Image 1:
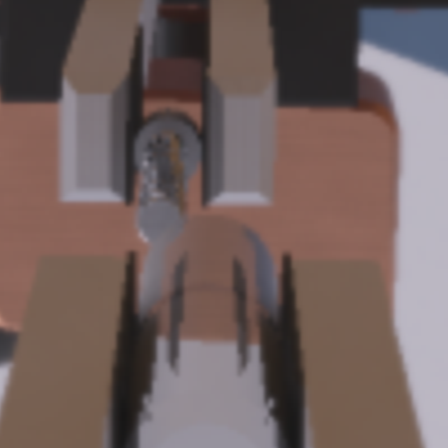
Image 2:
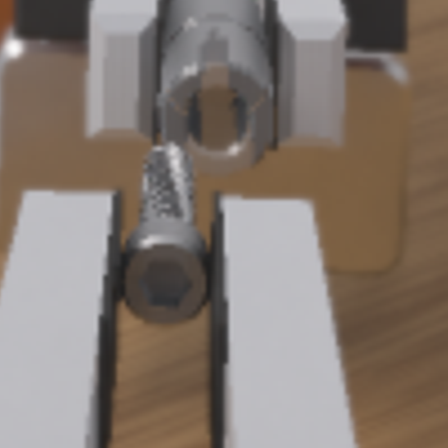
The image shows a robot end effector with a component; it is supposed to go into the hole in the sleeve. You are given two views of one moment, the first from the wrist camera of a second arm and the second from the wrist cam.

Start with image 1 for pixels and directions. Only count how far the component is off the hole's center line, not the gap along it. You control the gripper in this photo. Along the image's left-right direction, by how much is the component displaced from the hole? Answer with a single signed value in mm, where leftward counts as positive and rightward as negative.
+4.0 mm
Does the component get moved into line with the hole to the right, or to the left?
right
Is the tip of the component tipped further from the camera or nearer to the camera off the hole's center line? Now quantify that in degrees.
further, 0.1 degrees
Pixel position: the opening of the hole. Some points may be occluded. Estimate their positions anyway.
(209, 279)
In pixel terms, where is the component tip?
(160, 222)
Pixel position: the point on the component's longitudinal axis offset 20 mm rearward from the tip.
(167, 150)
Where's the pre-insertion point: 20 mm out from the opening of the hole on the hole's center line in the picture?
(210, 195)
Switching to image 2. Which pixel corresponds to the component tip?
(168, 168)
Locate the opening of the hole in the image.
(217, 120)
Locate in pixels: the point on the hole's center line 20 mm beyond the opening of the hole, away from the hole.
(220, 202)
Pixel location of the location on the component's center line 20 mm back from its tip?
(165, 265)
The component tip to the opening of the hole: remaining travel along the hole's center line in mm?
12.8 mm
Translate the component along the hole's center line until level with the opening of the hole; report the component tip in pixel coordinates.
(170, 118)
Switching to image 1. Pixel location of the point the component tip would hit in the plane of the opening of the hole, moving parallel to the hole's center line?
(155, 279)
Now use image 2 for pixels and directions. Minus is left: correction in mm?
4.0 mm
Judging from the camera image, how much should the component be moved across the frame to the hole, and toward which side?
4.0 mm toward the right
